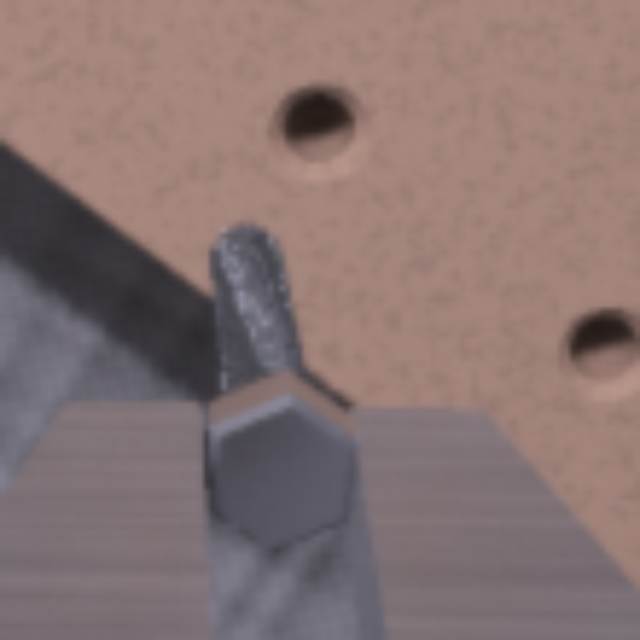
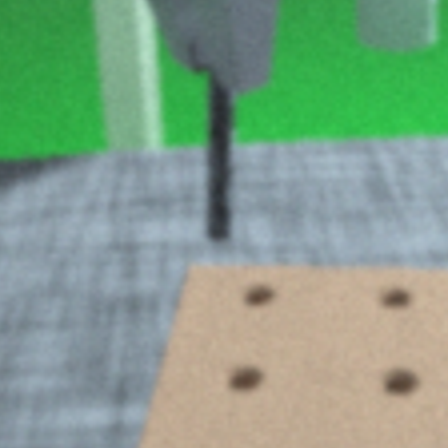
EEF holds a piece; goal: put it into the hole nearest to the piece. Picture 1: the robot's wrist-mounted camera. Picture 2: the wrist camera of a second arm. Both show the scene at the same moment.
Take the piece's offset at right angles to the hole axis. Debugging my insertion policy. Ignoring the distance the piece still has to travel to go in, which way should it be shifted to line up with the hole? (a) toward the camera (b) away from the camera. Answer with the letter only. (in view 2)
a

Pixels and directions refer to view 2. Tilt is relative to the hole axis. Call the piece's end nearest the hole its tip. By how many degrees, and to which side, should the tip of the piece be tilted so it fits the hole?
3.5° to the right

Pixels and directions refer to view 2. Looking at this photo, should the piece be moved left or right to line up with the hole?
It should be moved right.

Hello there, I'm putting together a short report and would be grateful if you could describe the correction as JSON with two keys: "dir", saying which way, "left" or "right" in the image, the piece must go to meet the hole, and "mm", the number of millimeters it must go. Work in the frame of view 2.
{"dir": "right", "mm": 3.1}
